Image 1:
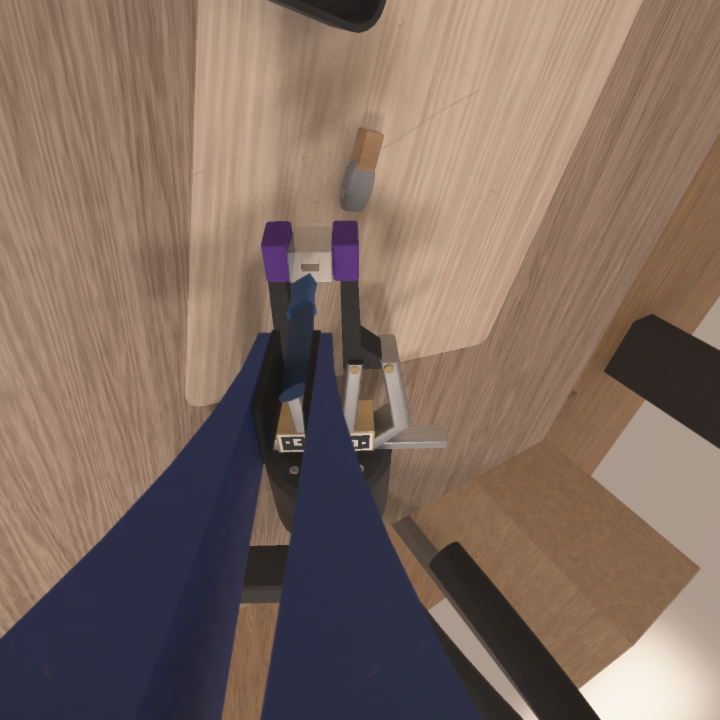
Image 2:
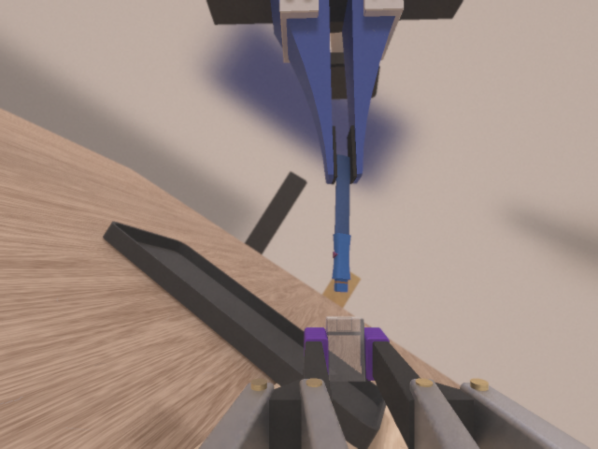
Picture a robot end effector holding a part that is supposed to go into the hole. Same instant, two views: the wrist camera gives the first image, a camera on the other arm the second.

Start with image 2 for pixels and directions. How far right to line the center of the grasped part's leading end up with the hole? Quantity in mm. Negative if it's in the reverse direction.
1.2

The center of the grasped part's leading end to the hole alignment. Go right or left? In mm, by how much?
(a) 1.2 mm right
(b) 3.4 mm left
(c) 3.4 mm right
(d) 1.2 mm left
a

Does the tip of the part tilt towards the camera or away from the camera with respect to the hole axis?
towards

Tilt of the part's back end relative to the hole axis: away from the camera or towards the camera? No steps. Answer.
away

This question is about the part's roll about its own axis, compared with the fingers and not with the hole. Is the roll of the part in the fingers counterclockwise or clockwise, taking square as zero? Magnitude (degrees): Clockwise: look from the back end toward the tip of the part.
counterclockwise, 29°

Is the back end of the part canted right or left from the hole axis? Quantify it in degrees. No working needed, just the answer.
right, 2°

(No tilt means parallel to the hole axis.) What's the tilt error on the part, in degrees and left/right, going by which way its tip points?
2° left

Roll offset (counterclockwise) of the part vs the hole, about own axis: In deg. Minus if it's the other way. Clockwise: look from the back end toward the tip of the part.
29

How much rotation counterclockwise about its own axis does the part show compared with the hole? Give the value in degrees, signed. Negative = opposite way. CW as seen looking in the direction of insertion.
29
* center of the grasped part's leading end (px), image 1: x=304, y=279
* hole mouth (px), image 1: x=310, y=267
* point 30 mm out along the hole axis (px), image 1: x=303, y=311
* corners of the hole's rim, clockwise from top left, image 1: x=300, y=264, x=318, y=263, x=319, y=271, x=301, y=271
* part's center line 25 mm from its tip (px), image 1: x=301, y=313
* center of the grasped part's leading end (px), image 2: x=340, y=291
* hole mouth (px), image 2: x=344, y=317
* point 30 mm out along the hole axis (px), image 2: x=342, y=246
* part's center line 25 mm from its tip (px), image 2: x=342, y=235
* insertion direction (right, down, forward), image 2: [0.00, 0.99, -0.17]
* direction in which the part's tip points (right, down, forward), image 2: [-0.05, 0.97, -0.25]
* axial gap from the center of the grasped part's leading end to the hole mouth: 10.7 mm
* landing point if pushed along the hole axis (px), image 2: x=341, y=317
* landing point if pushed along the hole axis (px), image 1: x=306, y=266

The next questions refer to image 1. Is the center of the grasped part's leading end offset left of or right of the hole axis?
left
